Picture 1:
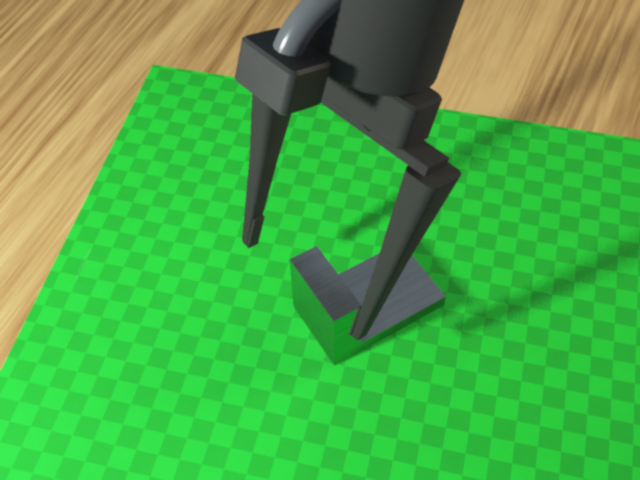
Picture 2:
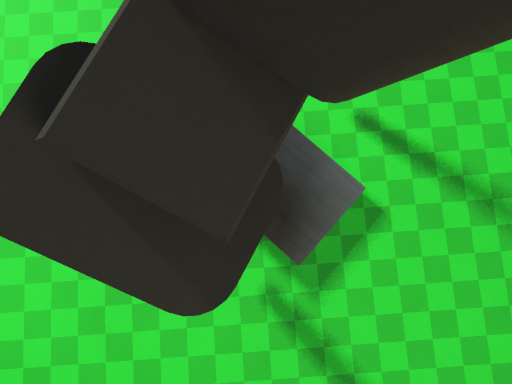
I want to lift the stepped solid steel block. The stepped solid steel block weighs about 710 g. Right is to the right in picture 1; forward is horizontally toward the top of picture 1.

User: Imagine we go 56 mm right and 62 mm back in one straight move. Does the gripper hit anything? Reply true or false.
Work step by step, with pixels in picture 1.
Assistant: Path of the gripper's tip: (301, 287) to (401, 380)
Height above the table: 50 mm to 50 mm
After 34 mm, a finger hits the stepped solid steel block at (296, 268).
Answer: true
